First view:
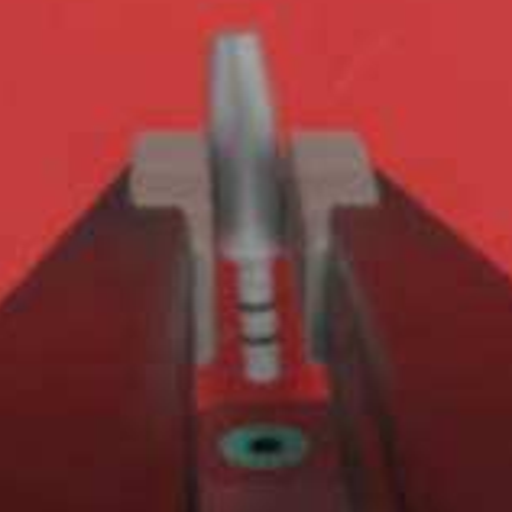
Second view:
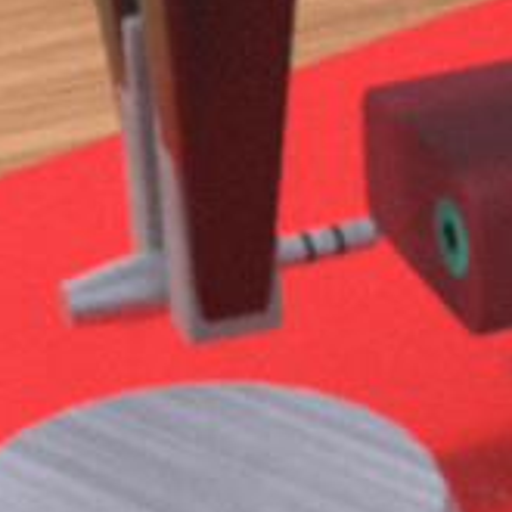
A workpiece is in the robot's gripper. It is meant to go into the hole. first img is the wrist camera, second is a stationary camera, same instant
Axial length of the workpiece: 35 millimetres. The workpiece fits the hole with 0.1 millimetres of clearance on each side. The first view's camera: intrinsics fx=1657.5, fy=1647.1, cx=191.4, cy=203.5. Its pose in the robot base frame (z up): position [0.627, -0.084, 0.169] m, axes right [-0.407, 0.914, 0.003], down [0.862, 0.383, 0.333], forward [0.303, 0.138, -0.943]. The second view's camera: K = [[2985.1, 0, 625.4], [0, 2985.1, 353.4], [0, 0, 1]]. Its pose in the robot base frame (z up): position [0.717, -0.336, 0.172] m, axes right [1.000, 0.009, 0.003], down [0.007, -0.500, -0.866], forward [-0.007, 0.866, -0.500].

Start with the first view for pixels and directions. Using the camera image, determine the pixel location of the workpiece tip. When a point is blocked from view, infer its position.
(263, 377)

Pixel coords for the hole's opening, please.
(265, 446)

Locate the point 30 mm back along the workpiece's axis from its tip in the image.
(238, 85)

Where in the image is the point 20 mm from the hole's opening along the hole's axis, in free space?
(258, 264)

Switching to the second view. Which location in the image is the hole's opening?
(451, 236)

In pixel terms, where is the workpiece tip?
(374, 231)

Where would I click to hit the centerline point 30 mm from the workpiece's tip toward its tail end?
(112, 294)

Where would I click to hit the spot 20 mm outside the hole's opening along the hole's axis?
(280, 274)

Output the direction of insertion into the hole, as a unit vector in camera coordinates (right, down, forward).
[0.90, -0.22, 0.38]

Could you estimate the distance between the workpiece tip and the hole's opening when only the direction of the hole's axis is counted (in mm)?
9 mm

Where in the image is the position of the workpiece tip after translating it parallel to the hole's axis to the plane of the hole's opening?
(450, 214)

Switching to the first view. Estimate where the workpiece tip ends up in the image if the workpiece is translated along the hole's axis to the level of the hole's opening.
(266, 458)

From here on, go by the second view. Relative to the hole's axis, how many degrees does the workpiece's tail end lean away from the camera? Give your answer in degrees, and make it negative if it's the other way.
-2

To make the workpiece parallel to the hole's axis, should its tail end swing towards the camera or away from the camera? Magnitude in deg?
Away, 2 deg

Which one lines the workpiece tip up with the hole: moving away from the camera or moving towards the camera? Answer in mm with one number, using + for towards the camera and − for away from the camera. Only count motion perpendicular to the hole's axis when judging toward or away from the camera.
-1
